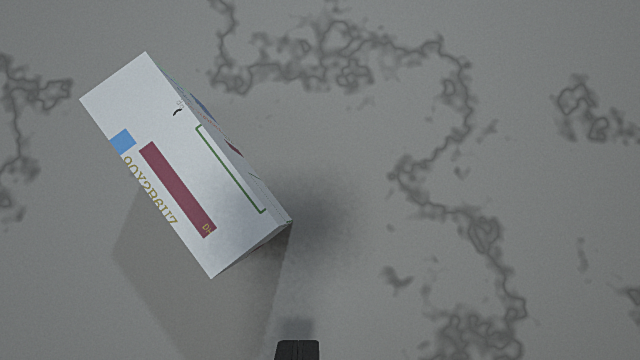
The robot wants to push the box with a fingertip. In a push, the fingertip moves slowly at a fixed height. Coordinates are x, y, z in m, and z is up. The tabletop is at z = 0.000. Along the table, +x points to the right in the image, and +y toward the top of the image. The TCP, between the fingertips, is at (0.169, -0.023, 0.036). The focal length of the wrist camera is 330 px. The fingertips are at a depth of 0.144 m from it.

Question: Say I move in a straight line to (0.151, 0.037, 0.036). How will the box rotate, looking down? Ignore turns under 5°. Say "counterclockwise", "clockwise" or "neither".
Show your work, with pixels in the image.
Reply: The push goes from (298, 343) to (259, 205).
In the image, it goes mostly up.
The center of mass is at (206, 171).
The push's line passes right of the center of mass.
Pushing up, right of the center of mass, turns it counterclockwise.
Answer: counterclockwise

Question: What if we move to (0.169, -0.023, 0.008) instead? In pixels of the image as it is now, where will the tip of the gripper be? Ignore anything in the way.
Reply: (302, 322)

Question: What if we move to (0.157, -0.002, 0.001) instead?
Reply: (280, 278)

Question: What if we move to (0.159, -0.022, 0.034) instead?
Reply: (275, 340)
